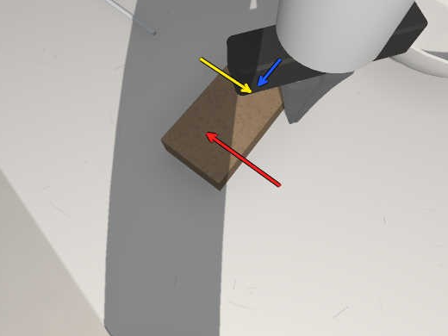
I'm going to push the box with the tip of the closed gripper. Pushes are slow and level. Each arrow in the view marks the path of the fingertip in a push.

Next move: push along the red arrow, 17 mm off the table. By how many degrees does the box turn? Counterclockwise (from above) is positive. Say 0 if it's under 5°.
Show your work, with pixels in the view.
The push goes from (279, 185) to (208, 134).
In the view, it goes mostly left.
The center of mass is at (232, 115).
The push's line passes below the center of mass.
Pushing left, below the center of mass, turns it clockwise.
Answer: -31
